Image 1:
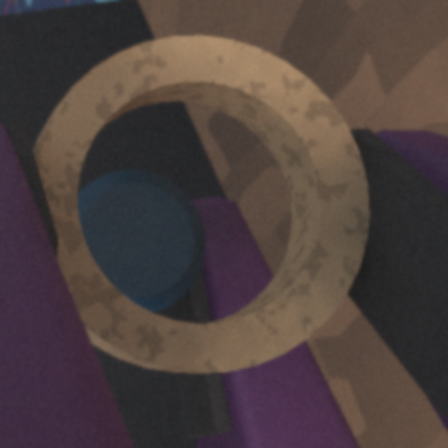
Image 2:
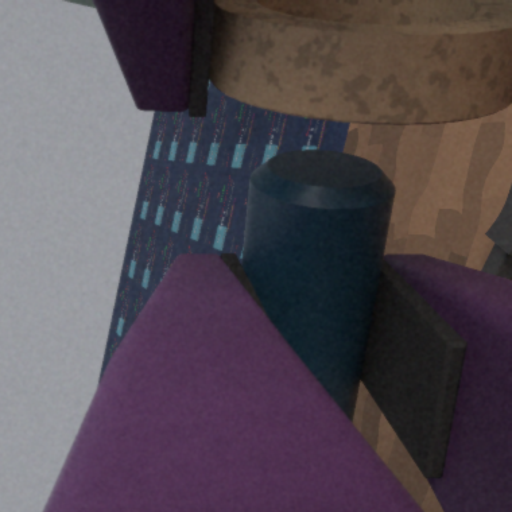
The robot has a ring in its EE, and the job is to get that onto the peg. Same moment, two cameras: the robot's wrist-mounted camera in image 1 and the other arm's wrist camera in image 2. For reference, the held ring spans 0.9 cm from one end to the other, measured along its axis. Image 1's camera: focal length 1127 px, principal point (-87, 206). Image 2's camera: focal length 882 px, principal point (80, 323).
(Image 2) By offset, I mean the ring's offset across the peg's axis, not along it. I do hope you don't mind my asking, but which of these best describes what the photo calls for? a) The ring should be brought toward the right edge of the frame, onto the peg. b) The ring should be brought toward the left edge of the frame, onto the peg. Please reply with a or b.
b
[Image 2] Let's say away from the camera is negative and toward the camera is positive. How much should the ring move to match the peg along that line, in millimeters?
+2.6 mm
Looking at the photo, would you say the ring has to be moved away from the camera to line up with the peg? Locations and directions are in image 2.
No
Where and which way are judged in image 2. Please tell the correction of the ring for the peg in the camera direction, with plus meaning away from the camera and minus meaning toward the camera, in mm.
-2.6 mm
